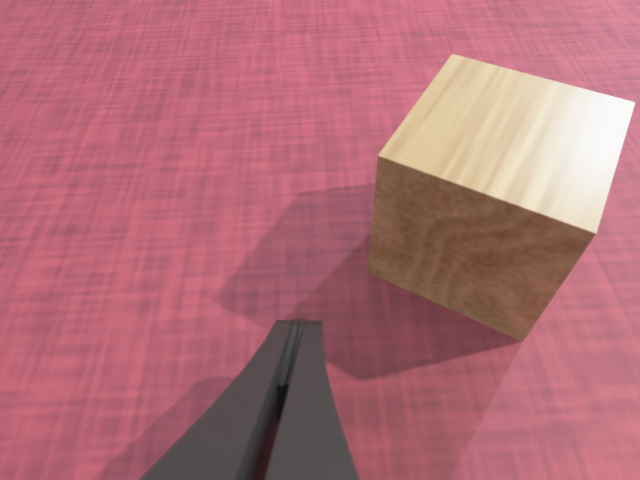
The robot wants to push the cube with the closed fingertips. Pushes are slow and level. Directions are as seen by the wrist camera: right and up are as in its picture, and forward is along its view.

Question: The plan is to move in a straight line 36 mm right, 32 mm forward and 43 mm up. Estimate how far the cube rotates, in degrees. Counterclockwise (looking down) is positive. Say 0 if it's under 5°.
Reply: -30

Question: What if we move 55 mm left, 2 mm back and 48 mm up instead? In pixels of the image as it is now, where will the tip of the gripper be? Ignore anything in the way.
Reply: (86, 150)

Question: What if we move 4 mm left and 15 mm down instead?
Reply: (286, 391)
